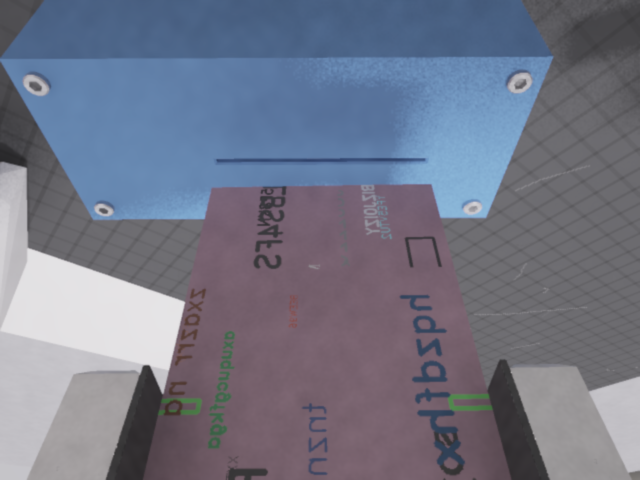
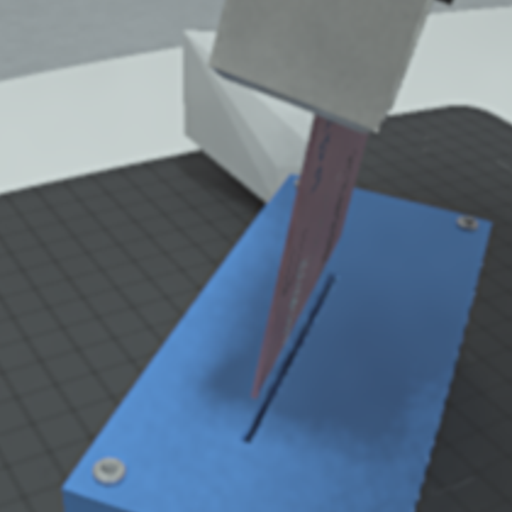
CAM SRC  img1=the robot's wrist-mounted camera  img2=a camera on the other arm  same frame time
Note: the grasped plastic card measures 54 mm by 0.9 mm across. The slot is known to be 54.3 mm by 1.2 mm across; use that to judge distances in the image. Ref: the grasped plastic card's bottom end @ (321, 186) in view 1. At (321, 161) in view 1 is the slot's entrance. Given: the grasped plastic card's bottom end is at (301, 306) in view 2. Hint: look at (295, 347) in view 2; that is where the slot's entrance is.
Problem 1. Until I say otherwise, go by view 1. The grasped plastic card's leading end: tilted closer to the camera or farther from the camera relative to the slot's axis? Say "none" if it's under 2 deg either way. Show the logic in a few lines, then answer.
If it were straight, the grasped plastic card would be seen about 45° from end-on
It's seen about 40° from end-on
Its tail end leans 45 - 40 = 5° closer to the camera, so its leading end points farther from the camera
=> farther
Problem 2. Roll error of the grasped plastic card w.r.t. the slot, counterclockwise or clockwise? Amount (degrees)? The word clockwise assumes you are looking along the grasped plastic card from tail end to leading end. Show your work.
Across its leading end, its midline runs from (217, 188) to (425, 184)
Matched to the slot, that would run from (217, 187) to (425, 185)
So it's rolled about 1° counterclockwise
=> counterclockwise, 1 deg
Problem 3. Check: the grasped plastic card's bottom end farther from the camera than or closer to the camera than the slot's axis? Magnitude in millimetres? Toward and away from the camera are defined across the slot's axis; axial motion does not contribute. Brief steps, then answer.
View 1: leading end at (321, 186), slot at (321, 161)
View 2: leading end at (301, 306), slot at (295, 347)
Let g be the gap along the axis, d the offset away from view 1's camera, and s the offset to the right in view 1
s ≈ 0.0 mm
In view 1 it looks 6.1 mm out along the axis: 0.67 g + 0.74 d = 6.1
In view 2 it looks 0.1 mm across the axis (right is positive): -0.98 d - 0.22 s = 0.1
Solving: g = 9.2 mm, d = -0.1 mm
=> closer, 0.1 mm
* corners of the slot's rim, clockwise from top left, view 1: (220, 160), (422, 159), (421, 162), (220, 163)
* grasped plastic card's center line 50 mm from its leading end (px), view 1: (324, 372)
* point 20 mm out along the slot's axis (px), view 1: (321, 220)
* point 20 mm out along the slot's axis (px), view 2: (307, 255)
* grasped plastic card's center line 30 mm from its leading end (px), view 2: (337, 161)
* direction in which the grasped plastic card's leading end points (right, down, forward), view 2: [-0.20, 0.75, 0.63]
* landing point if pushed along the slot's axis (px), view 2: (296, 347)
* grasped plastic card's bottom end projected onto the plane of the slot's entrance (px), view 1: (321, 161)
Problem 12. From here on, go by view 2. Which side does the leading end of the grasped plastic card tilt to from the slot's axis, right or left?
left
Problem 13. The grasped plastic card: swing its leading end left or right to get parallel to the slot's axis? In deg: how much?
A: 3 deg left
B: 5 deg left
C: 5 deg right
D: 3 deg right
C
